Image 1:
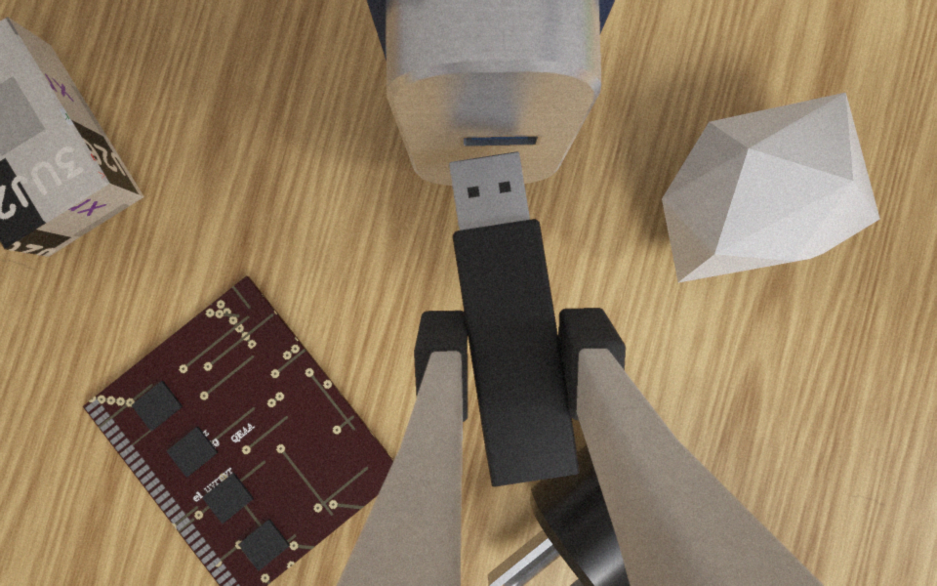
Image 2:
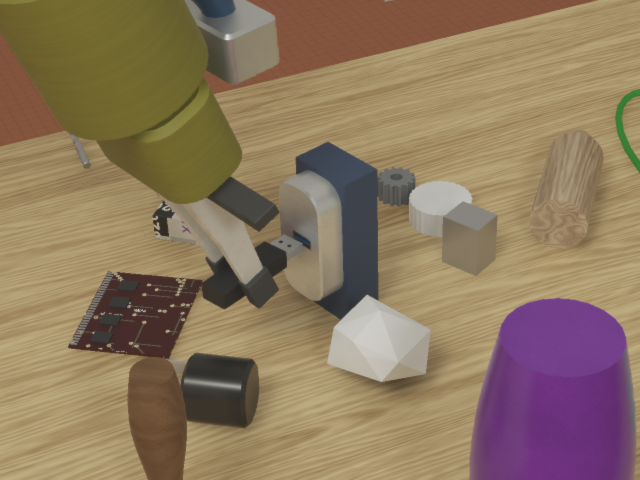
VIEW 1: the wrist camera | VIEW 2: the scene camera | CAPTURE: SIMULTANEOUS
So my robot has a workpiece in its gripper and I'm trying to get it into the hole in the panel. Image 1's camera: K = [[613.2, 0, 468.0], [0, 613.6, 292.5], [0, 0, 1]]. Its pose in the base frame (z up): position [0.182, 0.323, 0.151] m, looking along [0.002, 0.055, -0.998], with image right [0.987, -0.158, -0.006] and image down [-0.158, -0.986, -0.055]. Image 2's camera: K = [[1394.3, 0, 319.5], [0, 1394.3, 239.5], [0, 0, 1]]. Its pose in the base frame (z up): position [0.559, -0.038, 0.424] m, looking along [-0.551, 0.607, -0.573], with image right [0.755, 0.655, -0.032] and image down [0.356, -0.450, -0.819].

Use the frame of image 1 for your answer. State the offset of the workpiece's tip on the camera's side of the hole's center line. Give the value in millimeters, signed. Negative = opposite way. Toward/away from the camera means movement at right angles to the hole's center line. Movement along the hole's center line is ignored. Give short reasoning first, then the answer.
Image 1: tip at (483, 159), hole at (500, 140)
Image 2: tip at (293, 242), hole at (301, 240)
Let g be the gap along the axis, d the offset away from image 1's camera, and s the offset to the right in image 1
s ≈ -2.9 mm
In image 1 it looks 3.1 mm out along the axis: 0.96 g + 0.29 d = 3.1
In image 2 it looks -1.0 mm across the axis (down is positive): 0.77 d + 0.64 s = -1.0
Solving: g = 2.9 mm, d = 1.1 mm
Final answer: -1.1
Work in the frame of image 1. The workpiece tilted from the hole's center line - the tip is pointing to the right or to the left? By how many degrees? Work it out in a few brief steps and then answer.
Tip at (483, 159)
50 mm back along its center line: (530, 452)
If it were straight, that would be at (489, 456)
The difference has a component of 40.6 px to the right
At about 6.01 px/mm, that's 40.6 / 6.01 = 6.8 mm
Its tail end leans asin(6.8 / 50) = 8° that way, so its tip points to the left
Final answer: 8 degrees left
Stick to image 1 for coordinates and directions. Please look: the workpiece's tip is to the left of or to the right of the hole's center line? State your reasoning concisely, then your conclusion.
Tip at (483, 159), hole at (500, 140)
Gap along the axis ≈ 2.9 mm
Pushed straight in, it lands at (483, 143)
Its miss has a component of 17.0 px to the left
Scale that way ≈ 5.88 px/mm
Offset = 17.0 / 5.88 = 2.9 mm
Final answer: Left
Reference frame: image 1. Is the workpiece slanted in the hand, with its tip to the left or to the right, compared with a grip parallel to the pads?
Left
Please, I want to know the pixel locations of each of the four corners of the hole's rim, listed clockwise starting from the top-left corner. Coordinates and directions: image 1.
(463, 137), (538, 135), (535, 144), (463, 145)
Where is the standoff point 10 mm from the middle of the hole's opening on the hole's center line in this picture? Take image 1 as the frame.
(501, 199)
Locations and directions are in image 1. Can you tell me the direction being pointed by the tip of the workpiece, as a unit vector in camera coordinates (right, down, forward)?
[-0.15, -0.99, 0.05]
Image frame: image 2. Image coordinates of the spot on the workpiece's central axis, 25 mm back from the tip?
(257, 266)
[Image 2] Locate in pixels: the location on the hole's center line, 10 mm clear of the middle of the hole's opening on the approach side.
(285, 248)
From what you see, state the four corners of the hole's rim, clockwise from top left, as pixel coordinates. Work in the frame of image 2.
(293, 230), (310, 241), (310, 250), (293, 239)
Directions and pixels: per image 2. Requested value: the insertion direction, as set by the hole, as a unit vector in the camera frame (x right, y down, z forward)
[0.75, -0.40, 0.52]
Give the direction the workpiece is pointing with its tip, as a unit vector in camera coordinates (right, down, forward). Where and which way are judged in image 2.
[0.66, -0.45, 0.60]
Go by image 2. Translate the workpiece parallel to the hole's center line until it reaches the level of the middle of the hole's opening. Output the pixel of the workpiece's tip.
(298, 239)
